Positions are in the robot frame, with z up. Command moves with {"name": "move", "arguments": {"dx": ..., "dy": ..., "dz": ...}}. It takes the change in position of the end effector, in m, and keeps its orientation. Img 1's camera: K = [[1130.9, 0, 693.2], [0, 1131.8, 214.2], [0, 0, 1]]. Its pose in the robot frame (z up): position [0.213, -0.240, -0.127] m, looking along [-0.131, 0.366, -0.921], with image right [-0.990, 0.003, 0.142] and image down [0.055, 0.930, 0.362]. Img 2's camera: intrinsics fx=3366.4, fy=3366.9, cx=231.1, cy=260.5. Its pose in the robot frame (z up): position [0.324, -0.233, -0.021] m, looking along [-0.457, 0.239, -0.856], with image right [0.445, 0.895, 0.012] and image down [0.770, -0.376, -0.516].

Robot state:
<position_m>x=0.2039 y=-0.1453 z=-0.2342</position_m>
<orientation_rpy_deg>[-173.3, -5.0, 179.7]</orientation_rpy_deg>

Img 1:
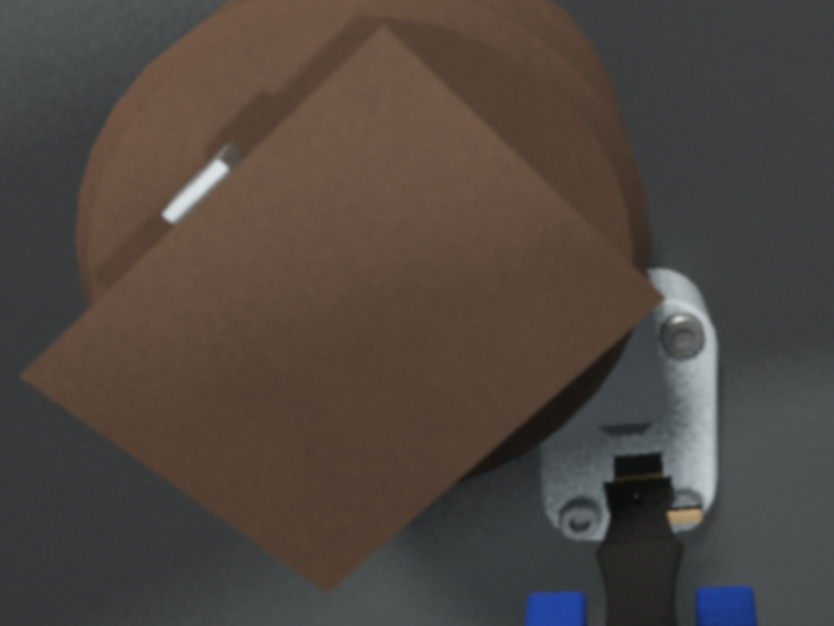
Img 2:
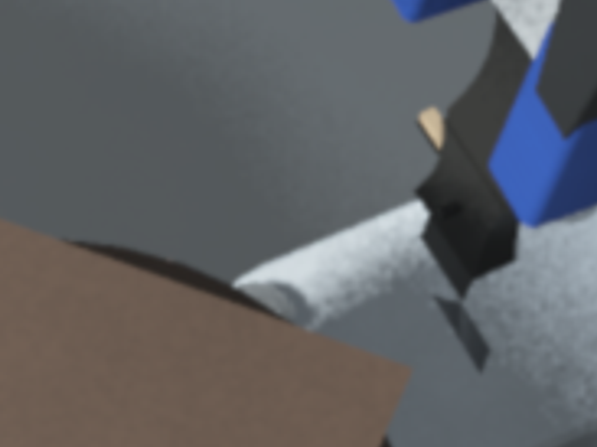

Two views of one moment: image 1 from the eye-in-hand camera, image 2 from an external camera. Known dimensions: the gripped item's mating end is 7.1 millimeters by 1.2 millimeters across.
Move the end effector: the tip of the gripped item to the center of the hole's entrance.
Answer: {"name": "move", "arguments": {"dx": 0.0008, "dy": 0.0024, "dz": -0.0113}}
